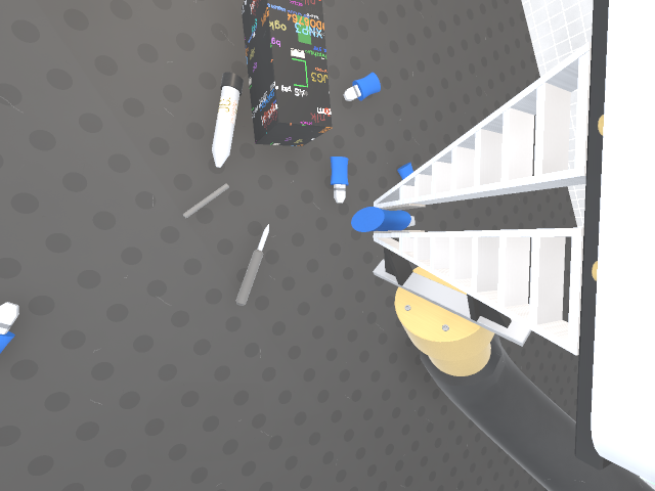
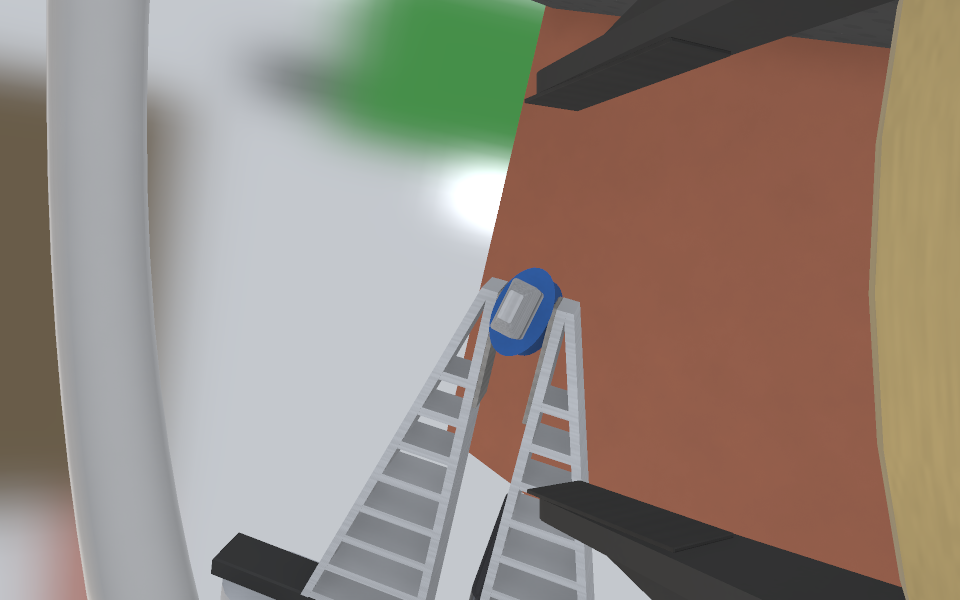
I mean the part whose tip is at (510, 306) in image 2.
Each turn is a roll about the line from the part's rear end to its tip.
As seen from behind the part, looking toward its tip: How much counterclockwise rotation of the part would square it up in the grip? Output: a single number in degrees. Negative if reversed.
-10
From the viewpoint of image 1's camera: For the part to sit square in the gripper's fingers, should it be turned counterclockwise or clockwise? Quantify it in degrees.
10° clockwise
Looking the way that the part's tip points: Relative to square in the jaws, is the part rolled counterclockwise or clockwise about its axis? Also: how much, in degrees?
10° counterclockwise
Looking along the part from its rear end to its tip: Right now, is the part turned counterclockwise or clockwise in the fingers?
Counterclockwise
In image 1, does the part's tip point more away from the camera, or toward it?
Away
